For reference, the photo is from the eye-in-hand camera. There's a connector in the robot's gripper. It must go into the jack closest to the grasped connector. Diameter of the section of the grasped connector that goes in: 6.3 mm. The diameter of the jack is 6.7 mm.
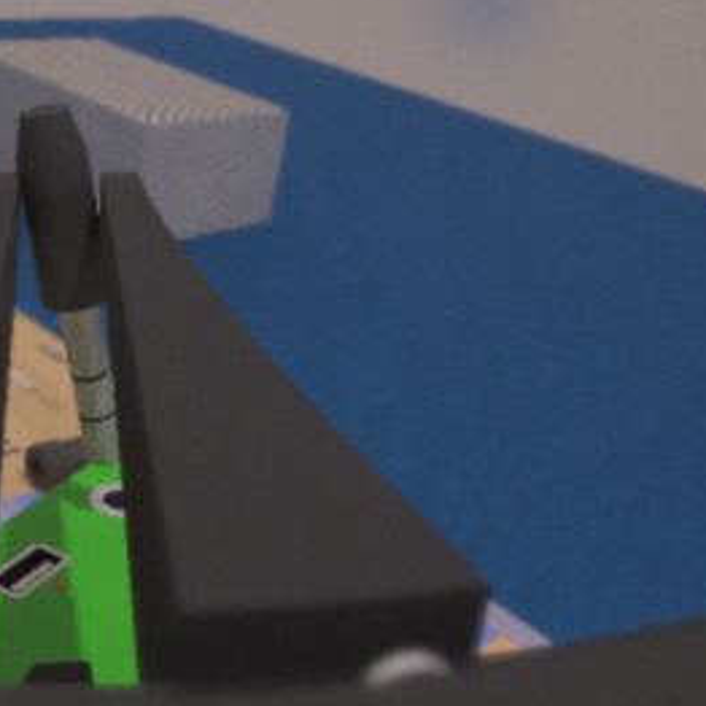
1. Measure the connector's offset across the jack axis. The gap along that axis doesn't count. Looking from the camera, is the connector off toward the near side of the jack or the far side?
Near side
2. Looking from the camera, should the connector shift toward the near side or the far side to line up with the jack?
Far side
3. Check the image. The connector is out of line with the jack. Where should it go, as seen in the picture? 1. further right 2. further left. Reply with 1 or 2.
1
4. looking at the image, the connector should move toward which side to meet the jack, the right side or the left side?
the right side
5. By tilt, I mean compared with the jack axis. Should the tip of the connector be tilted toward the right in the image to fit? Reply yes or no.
no
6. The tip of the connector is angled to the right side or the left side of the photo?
It is angled to the right side.
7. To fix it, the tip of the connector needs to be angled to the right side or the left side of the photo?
It needs to be angled to the left side.
